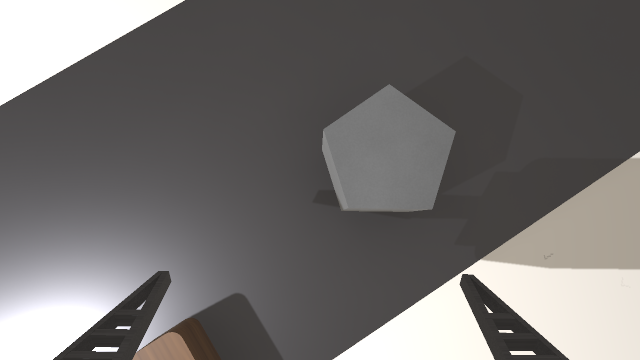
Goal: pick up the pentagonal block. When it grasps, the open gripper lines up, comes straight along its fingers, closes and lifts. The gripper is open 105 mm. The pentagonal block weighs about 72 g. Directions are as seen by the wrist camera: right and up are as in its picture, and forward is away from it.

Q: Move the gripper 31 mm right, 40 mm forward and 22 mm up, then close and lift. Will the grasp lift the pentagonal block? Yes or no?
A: Yes

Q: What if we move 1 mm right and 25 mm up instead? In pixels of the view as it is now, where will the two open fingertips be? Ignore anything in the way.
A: (173, 207) and (463, 211)

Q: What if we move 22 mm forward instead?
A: (192, 262) and (440, 264)

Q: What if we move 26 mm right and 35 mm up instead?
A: (243, 180) and (533, 184)

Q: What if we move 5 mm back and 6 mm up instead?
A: (163, 264) and (467, 267)
